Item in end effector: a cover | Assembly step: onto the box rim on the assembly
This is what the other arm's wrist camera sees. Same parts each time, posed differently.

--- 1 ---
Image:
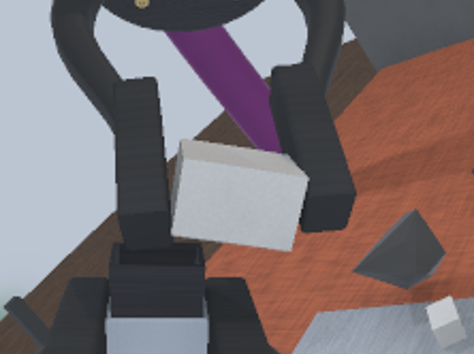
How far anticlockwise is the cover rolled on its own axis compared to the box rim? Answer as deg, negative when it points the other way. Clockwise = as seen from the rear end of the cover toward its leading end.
0
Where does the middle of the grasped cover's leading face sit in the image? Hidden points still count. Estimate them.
(227, 228)
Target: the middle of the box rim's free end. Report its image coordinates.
(157, 253)
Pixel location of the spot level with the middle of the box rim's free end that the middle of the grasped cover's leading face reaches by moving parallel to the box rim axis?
(225, 257)
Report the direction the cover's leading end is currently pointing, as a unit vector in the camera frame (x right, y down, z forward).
[-0.14, 0.87, 0.48]
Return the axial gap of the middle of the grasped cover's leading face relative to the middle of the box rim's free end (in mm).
7.0 mm

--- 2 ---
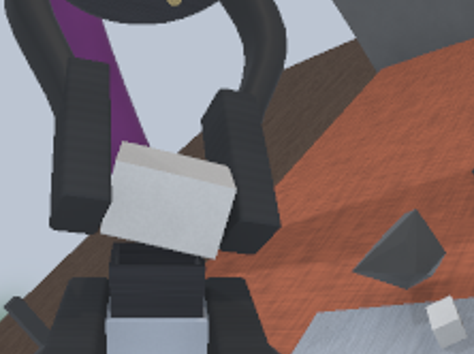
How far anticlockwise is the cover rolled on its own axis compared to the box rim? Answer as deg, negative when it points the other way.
-1
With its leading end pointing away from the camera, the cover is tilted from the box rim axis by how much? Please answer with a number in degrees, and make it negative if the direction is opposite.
0
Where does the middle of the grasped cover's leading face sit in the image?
(158, 231)
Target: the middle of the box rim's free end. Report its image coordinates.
(157, 253)
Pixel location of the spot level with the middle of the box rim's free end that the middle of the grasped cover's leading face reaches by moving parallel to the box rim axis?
(158, 249)
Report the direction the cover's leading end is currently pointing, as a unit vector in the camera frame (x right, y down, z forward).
[-0.23, 0.85, 0.47]
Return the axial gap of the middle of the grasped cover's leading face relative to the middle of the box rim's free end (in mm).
4.4 mm

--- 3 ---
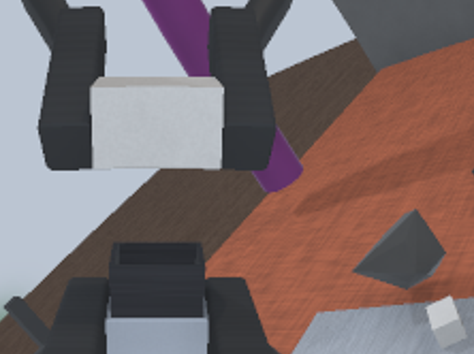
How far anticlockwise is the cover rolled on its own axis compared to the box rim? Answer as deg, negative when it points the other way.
0
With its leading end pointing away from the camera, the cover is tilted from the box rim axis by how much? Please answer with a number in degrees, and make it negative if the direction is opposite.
0
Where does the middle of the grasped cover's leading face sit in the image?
(157, 157)
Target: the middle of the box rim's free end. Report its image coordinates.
(157, 253)
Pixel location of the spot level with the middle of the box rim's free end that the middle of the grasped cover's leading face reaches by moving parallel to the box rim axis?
(157, 253)
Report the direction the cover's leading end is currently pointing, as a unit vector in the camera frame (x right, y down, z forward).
[0.00, 0.88, 0.48]
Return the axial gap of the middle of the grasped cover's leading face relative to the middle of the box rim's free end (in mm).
22.4 mm
